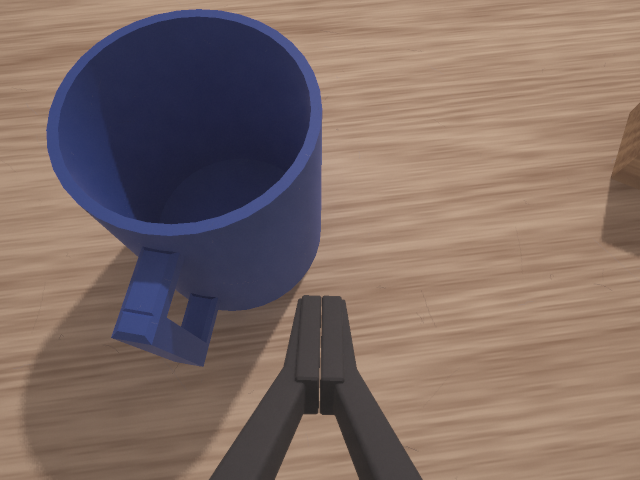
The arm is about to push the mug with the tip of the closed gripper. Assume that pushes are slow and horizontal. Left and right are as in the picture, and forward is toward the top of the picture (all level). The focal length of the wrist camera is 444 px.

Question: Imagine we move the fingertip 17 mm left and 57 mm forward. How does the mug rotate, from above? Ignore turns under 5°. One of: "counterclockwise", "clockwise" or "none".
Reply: counterclockwise

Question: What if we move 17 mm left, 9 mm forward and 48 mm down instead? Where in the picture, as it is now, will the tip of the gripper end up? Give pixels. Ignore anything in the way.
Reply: [278, 316]

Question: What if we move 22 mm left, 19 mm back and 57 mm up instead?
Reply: [176, 355]
